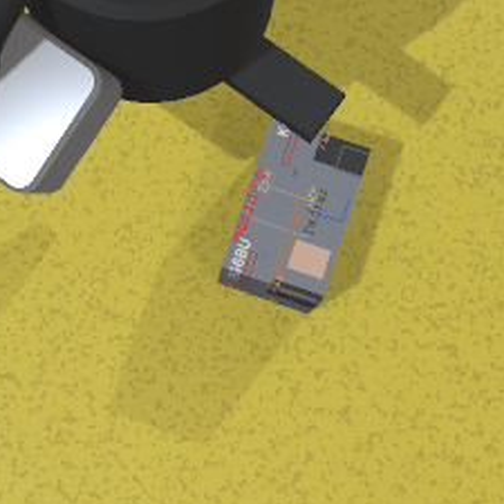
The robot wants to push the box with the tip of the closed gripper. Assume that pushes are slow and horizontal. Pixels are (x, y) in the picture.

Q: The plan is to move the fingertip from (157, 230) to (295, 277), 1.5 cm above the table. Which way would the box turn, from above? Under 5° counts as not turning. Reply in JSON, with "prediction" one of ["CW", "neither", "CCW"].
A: {"prediction": "CCW"}
